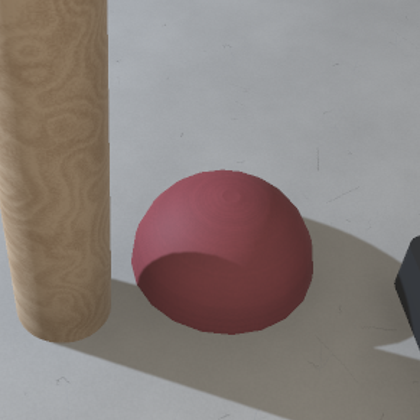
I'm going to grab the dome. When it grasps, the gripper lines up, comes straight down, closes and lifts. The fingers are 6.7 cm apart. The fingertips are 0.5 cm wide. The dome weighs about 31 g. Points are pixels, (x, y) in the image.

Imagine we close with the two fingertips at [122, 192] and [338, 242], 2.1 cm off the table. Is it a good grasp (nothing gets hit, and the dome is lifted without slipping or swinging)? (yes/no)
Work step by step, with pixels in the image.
Way in: clear.
The fingers overlap it by 0.8 cm from their tips.
They meet a corner or a slope.
That's too steep for friction to hold.
Answer: no
